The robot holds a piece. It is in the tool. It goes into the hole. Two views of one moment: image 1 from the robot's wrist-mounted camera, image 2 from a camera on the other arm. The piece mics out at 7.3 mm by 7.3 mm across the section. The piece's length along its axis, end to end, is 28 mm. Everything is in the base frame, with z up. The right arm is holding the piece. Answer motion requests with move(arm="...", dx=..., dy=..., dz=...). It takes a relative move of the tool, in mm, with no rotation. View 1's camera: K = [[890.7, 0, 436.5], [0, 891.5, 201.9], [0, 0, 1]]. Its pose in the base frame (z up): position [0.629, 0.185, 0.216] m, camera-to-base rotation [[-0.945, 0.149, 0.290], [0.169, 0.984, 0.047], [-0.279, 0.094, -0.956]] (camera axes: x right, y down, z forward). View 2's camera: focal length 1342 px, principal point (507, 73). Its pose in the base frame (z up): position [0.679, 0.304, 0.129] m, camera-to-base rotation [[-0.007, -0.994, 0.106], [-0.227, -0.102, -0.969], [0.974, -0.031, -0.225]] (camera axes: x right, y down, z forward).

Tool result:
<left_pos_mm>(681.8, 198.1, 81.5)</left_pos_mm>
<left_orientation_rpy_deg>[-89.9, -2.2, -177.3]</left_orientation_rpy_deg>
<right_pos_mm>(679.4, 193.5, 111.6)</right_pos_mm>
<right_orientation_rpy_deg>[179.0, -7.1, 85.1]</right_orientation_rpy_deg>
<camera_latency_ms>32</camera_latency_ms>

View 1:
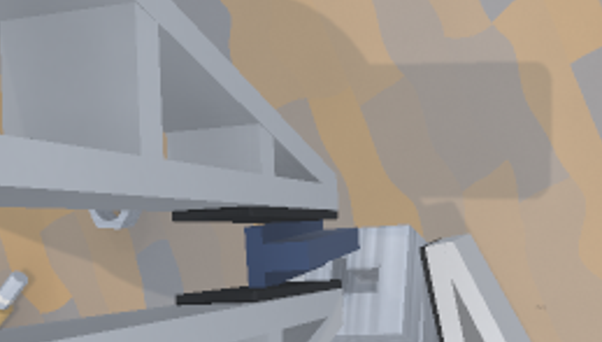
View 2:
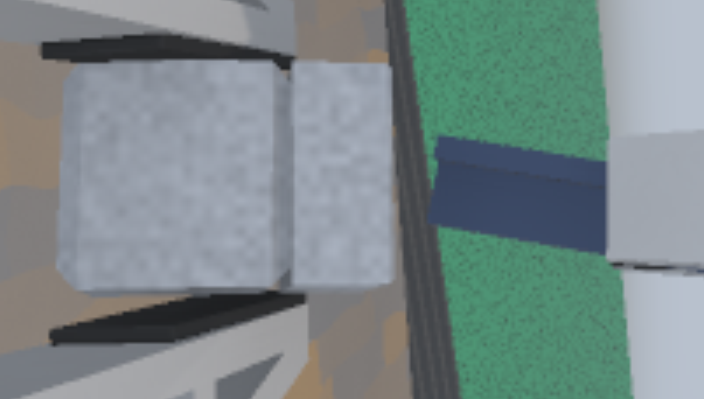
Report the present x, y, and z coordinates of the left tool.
(681.8, 198.1, 81.5)
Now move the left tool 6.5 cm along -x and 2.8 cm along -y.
move(arm="left", dx=-65.0, dy=-28.0, dz=0.0)
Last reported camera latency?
32 ms
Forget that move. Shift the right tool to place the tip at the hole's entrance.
move(arm="right", dx=-0.3, dy=6.5, dz=-3.2)
